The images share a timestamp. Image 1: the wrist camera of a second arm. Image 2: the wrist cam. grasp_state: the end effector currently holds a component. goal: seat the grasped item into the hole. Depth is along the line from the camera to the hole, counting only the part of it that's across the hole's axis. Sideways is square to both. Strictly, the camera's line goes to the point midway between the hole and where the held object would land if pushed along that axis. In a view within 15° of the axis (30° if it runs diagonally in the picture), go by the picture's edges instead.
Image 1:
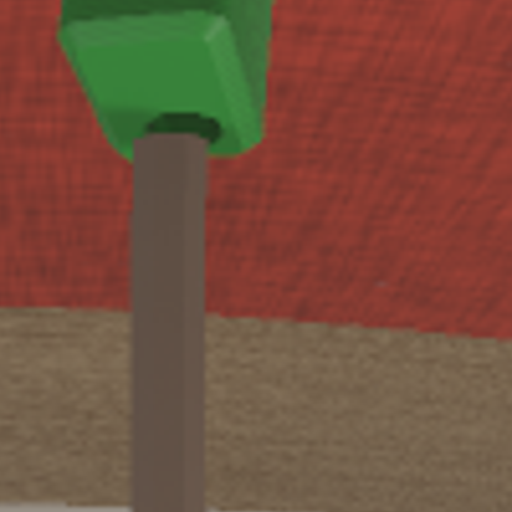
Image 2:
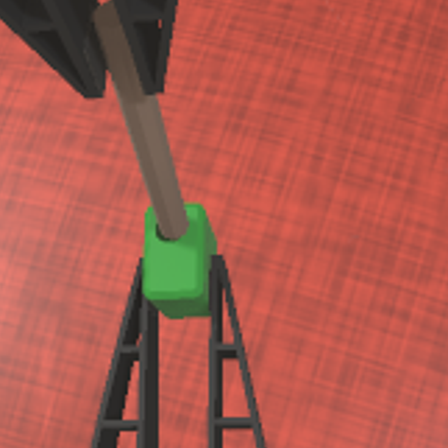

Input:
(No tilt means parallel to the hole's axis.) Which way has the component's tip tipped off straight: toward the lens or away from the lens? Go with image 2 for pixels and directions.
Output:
Toward the lens, by 13°.
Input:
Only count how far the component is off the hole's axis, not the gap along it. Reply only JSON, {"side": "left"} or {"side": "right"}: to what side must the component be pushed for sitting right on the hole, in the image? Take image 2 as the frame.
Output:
{"side": "left"}
